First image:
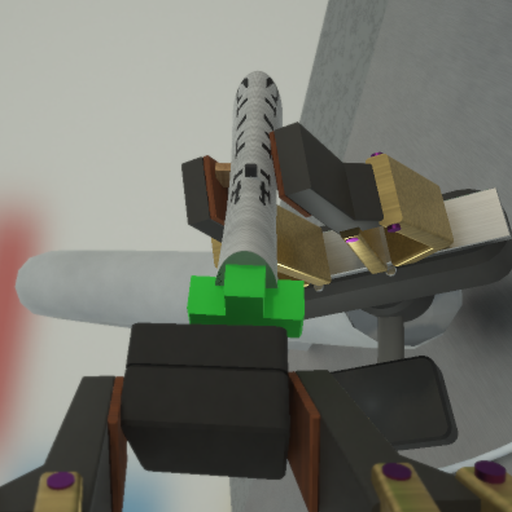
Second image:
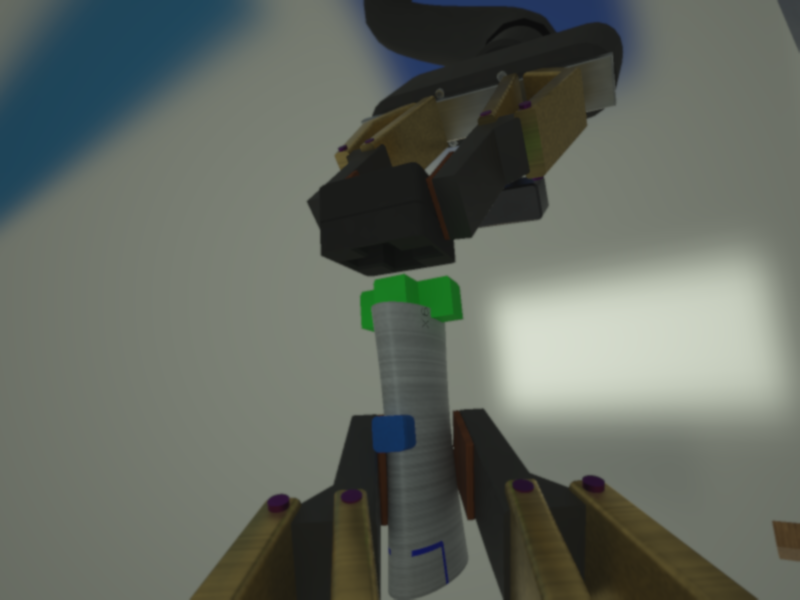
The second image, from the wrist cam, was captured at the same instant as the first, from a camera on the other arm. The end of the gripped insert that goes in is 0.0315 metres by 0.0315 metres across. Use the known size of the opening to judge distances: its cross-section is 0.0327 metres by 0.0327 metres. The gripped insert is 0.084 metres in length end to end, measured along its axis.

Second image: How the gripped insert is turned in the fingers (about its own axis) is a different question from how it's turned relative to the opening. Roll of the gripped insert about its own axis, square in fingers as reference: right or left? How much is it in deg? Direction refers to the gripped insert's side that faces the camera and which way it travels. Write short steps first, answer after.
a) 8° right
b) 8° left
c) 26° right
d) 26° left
Across its tip, its midline runs from [368, 294] to [452, 279]
Square in the fingers, that would run from [363, 290] to [454, 284]
So it's rolled about 26° left
=> d
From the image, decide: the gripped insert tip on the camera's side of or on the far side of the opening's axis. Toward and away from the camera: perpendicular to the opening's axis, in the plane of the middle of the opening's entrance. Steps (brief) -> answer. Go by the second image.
The second image: tip at [409, 287], opening at [391, 258]
The first image: tip at [244, 326], opening at [212, 358]
Let g be the gap along the axis, d the offset away from the second image's camera, and s the offset to the right in the second image
s ≈ 5.4 mm
In the second image it looks 9.6 mm out along the axis: 0.96 g + 0.28 d = 9.6
In the first image it looks 8.3 mm across the axis (right is positive): -0.47 d + 0.88 s = 8.3
Solving: g = 12.2 mm, d = -7.5 mm
=> Camera's side
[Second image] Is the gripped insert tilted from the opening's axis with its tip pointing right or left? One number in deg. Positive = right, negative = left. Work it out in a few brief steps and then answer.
Tip at [409, 287]
50 mm back along its center line: [421, 445]
If it were straight, that would be at [418, 445]
The difference has a component of 3.2 px right
At about 3.27 px/mm, that's 3.2 / 3.27 = 1.0 mm
Its rear end leans asin(1.0 / 50) = 1° that way, so its tip points left
=> -1
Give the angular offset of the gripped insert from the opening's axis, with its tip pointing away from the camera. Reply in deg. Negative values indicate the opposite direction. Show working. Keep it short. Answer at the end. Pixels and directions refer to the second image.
If it were straight, the gripped insert would be seen about 77° from end-on
It's seen about 75° from end-on
Its rear end leans 77 - 75 = 2° towards the camera, so its tip points away from the camera
=> 2
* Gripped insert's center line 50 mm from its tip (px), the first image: [253, 191]
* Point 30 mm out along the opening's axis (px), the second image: [395, 344]
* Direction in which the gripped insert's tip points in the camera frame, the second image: [-0.07, -0.97, 0.24]
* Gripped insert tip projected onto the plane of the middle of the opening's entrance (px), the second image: [406, 251]
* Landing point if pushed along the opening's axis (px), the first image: [243, 367]
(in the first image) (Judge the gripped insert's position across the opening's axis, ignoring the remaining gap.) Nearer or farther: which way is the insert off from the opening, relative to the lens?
Farther
